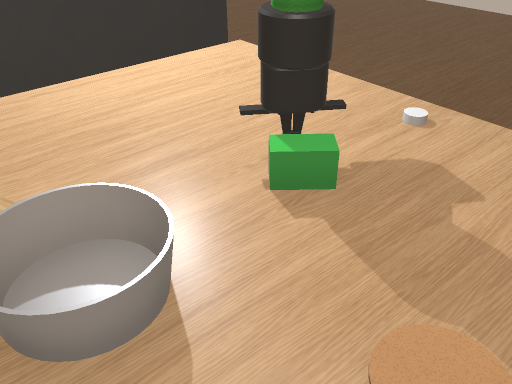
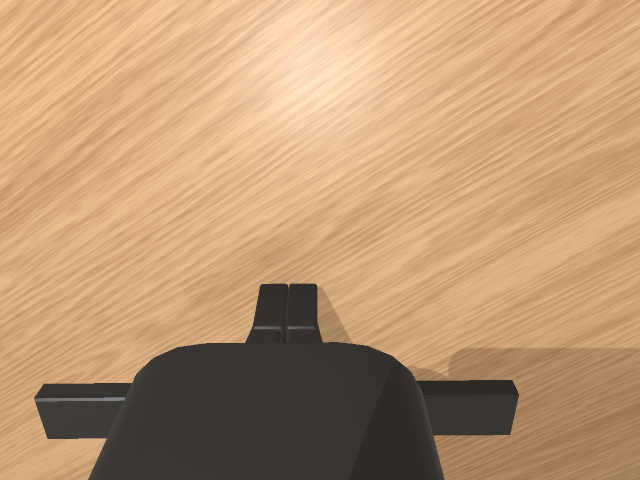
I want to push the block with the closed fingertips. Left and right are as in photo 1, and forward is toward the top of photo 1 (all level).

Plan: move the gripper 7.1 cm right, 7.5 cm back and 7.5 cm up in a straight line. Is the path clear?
No
